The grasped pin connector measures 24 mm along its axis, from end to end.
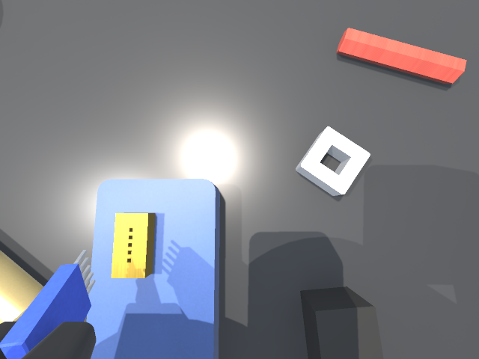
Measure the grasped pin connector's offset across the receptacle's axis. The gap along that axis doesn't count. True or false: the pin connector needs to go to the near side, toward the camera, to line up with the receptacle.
True

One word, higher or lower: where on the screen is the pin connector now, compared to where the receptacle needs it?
lower

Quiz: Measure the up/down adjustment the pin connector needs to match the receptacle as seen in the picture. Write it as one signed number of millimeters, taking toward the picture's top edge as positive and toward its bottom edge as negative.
+2 mm

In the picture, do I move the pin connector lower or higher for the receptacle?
Move it higher in the picture.

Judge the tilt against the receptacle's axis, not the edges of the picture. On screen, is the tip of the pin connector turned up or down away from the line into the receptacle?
up

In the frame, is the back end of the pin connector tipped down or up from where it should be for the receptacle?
down

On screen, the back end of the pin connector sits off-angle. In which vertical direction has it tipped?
Down
